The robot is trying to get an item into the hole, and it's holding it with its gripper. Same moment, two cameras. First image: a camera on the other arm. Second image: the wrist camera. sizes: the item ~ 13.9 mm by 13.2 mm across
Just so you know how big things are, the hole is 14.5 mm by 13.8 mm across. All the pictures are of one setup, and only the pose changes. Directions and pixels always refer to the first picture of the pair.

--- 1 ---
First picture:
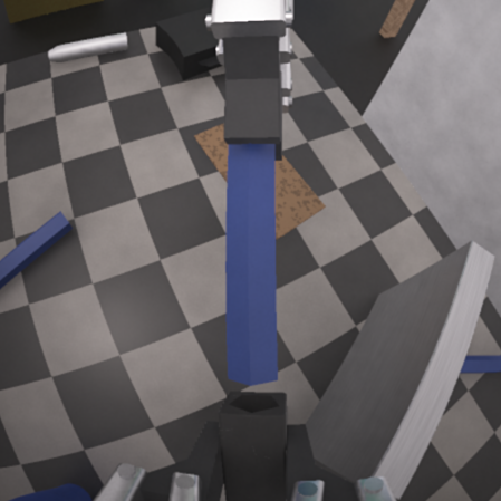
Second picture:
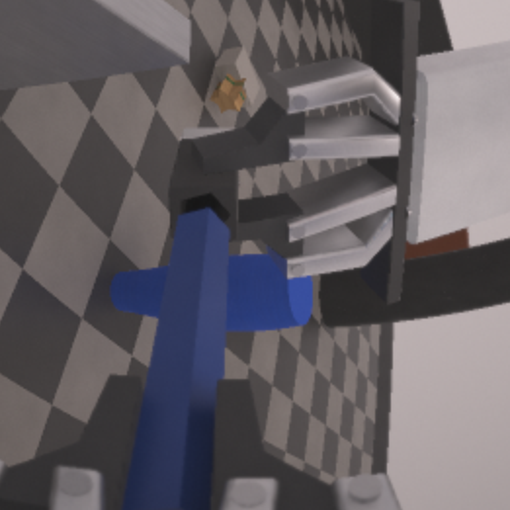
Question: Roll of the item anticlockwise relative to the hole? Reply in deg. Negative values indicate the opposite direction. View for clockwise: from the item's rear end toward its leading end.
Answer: 0.0
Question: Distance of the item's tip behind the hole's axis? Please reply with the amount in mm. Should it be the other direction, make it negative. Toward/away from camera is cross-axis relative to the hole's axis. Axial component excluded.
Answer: 0.0
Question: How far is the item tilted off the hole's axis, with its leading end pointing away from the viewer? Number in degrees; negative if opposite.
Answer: 0.0

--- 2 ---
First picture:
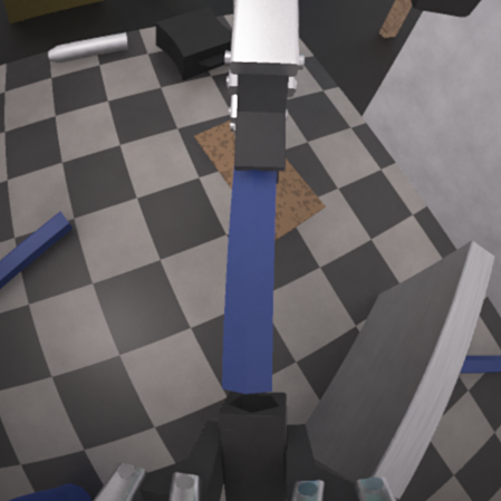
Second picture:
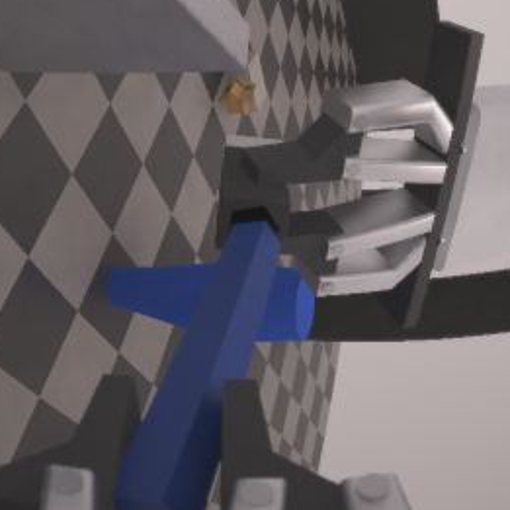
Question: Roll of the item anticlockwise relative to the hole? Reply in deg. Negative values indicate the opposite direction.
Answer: 2.4
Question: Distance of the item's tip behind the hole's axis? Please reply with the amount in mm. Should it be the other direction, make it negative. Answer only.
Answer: -0.4
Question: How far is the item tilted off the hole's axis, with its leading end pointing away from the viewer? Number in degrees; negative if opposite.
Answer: -10.3
